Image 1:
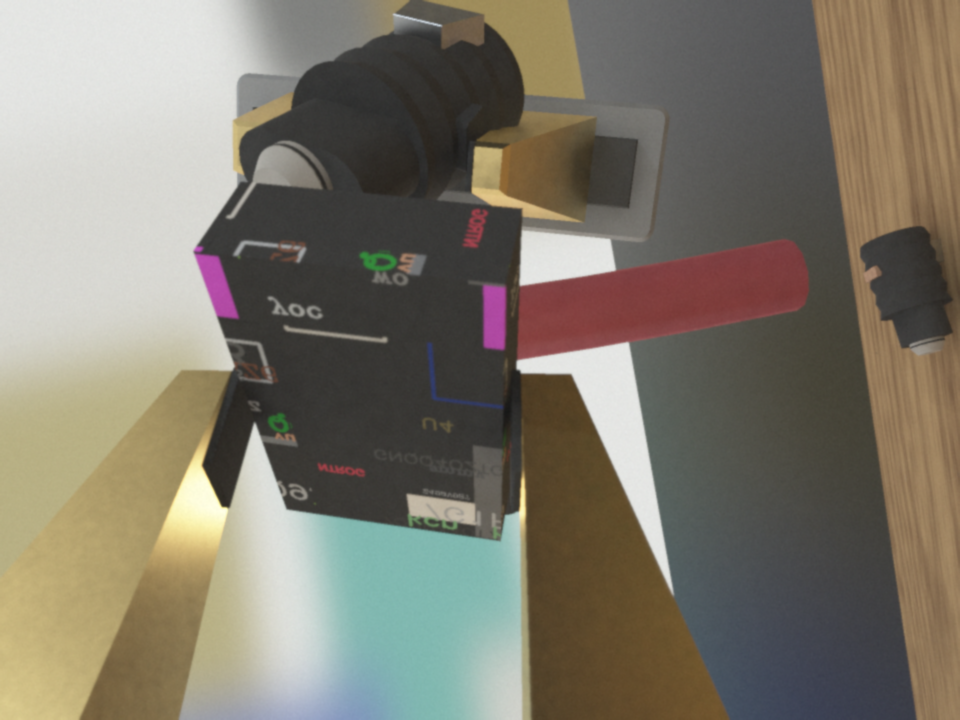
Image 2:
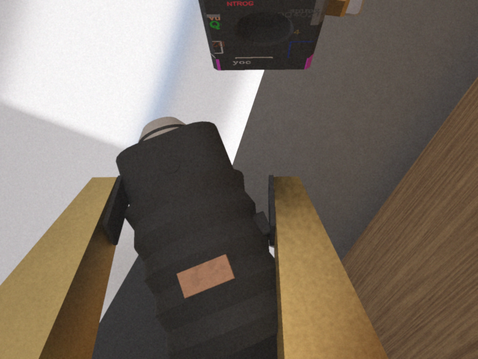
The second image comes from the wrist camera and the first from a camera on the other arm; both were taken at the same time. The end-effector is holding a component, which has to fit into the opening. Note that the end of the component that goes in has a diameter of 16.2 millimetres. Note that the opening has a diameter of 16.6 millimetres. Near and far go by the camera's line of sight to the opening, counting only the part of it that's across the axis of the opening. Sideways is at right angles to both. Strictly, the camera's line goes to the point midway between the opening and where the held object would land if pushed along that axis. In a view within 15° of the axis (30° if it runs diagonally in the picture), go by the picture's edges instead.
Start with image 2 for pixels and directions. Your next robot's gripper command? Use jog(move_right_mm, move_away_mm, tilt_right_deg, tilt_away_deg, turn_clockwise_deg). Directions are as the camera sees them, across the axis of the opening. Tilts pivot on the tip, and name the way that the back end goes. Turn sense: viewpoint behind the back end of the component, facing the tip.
jog(30.1, -5.7, -21, 9, 0)
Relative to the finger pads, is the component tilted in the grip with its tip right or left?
left
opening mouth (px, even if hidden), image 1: (402, 340)
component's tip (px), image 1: (276, 197)
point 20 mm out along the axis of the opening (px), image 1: (430, 257)
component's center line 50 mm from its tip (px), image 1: (433, 104)
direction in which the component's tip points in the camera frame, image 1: [-0.52, 0.56, -0.65]
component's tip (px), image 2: (161, 127)
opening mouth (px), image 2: (263, 30)
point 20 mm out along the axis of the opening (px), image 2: (263, 92)
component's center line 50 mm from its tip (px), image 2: (219, 290)
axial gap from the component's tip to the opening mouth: 29.7 mm
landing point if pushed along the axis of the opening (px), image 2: (165, 35)
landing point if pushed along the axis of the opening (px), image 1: (208, 308)
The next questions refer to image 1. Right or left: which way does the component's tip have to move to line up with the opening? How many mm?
right, 28.1 mm
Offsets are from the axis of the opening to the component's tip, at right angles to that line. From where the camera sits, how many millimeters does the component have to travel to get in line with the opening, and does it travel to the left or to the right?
28.1 mm, to the right
